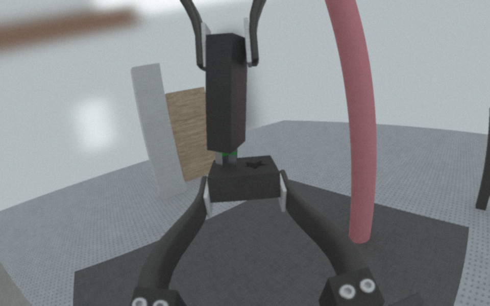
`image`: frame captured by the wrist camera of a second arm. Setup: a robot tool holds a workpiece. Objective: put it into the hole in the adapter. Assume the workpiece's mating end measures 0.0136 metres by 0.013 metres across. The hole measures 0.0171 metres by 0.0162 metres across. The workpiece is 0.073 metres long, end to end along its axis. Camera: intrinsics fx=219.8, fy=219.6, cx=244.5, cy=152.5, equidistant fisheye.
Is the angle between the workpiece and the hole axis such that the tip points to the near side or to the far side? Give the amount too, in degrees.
Far side, 8 degrees
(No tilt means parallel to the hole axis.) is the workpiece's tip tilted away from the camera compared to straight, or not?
yes
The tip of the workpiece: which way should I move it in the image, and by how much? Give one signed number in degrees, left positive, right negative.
-5°
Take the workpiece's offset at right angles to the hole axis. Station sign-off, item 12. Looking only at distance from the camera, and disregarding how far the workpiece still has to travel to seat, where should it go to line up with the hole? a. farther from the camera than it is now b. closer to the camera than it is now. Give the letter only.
a
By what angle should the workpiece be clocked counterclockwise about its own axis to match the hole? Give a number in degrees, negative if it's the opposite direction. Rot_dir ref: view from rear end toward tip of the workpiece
22
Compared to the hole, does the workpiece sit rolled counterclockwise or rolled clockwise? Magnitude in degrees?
Clockwise, 22 degrees
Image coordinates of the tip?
(227, 163)
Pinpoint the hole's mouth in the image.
(254, 164)
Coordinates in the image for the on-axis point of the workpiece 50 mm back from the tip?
(227, 78)
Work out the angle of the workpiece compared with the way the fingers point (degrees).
11 degrees
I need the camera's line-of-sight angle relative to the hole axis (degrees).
73 degrees
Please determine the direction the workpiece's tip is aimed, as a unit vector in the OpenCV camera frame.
[-0.02, 0.93, 0.38]
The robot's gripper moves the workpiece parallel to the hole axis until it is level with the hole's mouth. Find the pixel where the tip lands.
(227, 169)
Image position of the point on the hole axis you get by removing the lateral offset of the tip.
(253, 158)
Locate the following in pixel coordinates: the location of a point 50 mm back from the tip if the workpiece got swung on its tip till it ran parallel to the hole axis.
(219, 79)
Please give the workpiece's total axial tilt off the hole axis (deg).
10 degrees
